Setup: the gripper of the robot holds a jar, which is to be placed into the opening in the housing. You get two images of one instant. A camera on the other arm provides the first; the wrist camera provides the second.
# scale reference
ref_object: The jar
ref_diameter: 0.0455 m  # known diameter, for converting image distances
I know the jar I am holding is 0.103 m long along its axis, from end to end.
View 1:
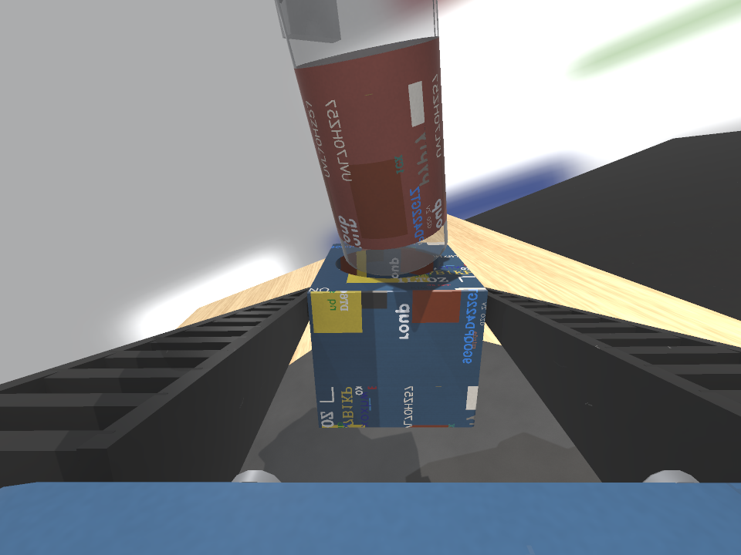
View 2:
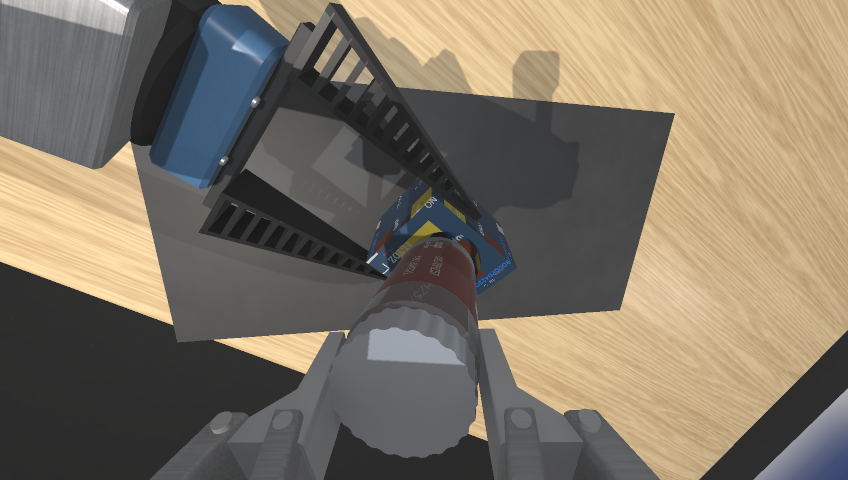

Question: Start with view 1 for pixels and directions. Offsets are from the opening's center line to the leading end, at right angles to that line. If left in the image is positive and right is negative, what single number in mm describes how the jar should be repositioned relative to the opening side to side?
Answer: +4 mm
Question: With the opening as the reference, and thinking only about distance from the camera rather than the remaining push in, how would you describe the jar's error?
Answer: Closer to the camera than the target
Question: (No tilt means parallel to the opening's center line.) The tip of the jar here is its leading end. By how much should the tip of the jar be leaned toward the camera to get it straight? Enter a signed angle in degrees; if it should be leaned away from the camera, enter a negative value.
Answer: 18.1°
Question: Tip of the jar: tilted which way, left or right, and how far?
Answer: 8.0° to the right
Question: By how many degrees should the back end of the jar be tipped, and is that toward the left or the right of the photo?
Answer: 8.0°, toward the right.
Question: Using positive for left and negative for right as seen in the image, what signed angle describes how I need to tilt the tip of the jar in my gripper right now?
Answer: 8.0°
